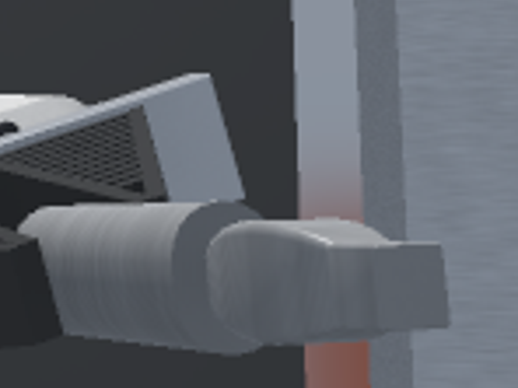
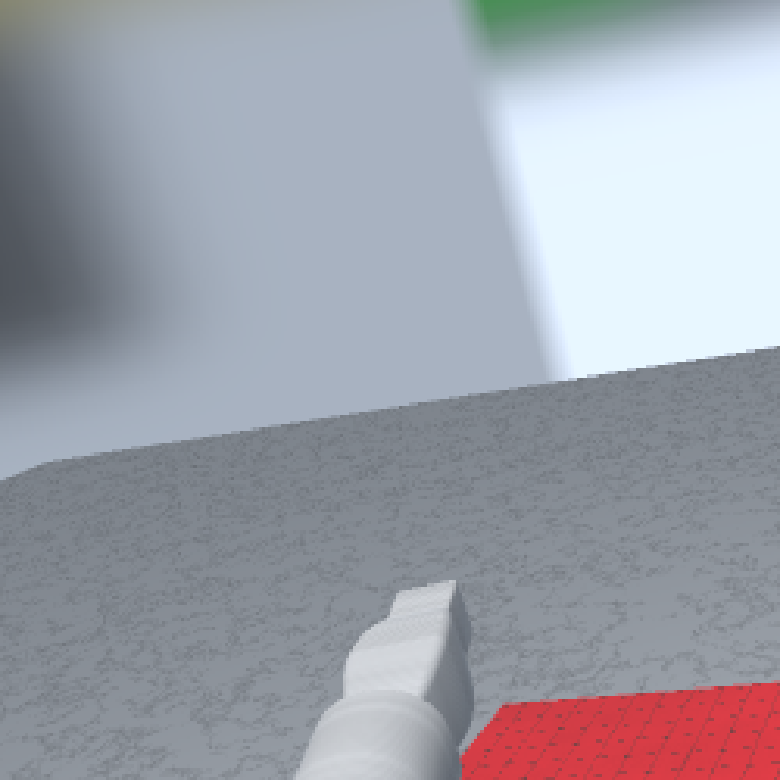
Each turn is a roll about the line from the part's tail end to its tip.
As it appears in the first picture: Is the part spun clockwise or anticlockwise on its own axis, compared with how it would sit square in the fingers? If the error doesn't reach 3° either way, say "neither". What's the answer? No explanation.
clockwise
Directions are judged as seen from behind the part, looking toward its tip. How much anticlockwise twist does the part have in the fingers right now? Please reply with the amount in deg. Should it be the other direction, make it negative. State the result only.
16
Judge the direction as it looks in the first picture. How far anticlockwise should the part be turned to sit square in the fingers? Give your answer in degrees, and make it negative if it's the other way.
16
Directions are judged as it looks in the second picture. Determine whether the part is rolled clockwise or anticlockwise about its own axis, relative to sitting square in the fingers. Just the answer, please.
anticlockwise
